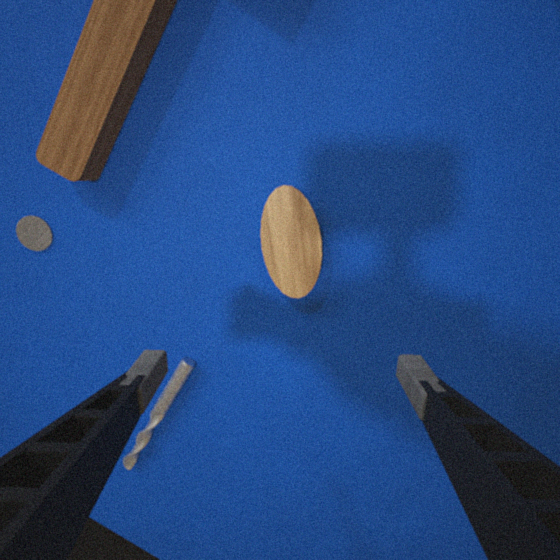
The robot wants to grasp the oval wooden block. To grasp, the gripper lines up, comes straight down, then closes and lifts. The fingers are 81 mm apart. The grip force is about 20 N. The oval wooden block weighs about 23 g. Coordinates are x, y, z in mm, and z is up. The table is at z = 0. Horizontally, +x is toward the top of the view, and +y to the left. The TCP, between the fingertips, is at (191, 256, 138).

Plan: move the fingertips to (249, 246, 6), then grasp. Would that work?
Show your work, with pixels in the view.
Open fingertips: (237, 181) and (359, 183)
Their height above the table: 6 mm
Way in: clear.
The fingers overlap it by 10 mm from their tips.
They only catch its edge, so the first finger pushes it aside.
Answer: No
